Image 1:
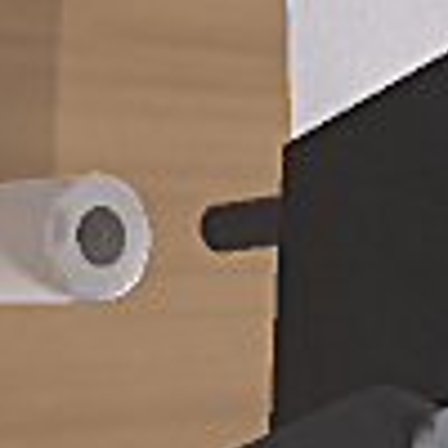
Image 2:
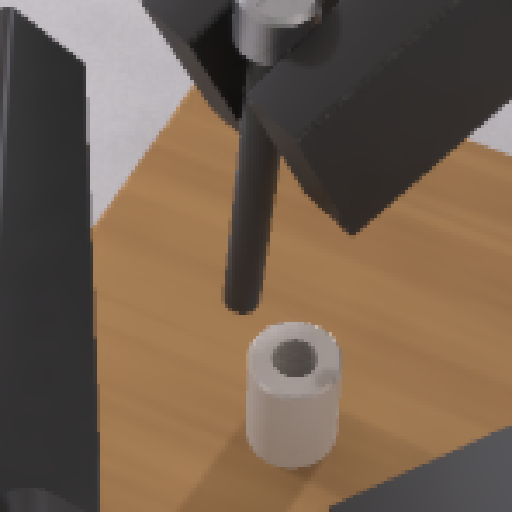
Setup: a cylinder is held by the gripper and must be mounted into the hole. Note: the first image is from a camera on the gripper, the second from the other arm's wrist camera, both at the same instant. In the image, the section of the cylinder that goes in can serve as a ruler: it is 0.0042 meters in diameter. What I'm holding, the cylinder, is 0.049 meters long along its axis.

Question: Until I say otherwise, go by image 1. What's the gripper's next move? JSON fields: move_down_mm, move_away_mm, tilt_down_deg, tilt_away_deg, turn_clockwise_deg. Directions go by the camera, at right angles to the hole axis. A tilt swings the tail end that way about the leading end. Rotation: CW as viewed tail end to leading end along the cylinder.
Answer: {"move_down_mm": 0.0, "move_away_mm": -6.6, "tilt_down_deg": 2, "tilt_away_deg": 5, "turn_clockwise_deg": 0}
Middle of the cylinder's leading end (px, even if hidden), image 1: (216, 229)
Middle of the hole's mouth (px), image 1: (101, 236)
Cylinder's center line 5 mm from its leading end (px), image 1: (251, 224)
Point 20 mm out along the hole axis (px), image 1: (259, 225)
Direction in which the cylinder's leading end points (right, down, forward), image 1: [-0.69, 0.05, 0.73]
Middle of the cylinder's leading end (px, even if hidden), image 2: (241, 300)
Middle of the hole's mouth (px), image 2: (295, 358)
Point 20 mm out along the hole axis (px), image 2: (301, 246)
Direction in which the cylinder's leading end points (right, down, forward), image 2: [-0.06, 0.45, 0.89]
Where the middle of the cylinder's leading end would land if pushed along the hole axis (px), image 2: (241, 338)
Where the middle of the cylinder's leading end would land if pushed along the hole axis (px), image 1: (163, 232)
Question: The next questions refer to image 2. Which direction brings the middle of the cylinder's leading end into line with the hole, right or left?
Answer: Right
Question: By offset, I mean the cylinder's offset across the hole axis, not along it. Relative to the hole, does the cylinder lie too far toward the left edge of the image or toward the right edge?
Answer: It lies too far toward the left edge.
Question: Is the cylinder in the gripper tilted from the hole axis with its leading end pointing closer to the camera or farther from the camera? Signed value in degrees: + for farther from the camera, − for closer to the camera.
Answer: 4
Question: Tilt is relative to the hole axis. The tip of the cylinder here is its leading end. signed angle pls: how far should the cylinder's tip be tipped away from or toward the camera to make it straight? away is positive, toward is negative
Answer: -4°
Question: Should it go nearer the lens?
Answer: Yes
